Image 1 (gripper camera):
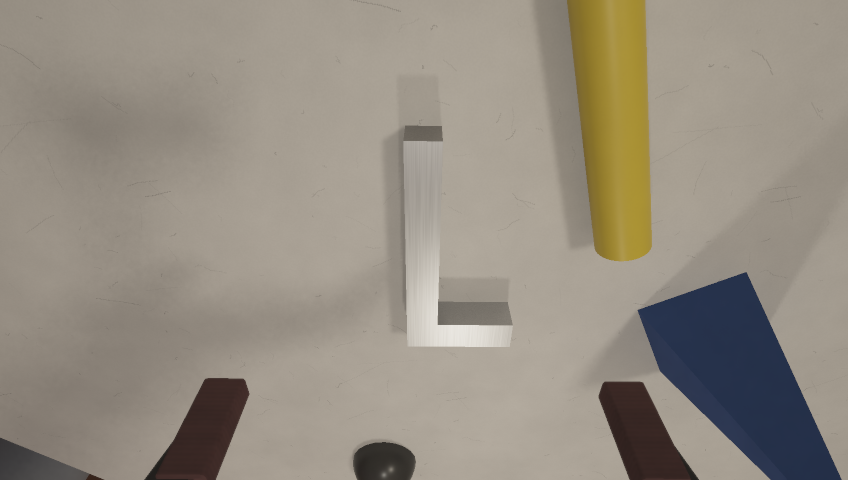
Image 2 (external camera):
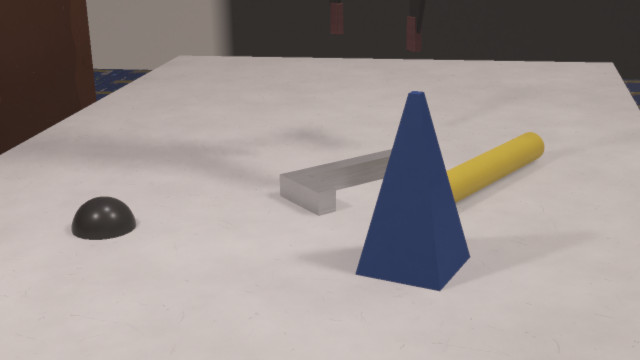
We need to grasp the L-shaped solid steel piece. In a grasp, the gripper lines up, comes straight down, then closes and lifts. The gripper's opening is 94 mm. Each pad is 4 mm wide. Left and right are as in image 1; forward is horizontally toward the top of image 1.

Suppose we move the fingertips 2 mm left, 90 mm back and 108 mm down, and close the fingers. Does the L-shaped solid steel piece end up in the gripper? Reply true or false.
false
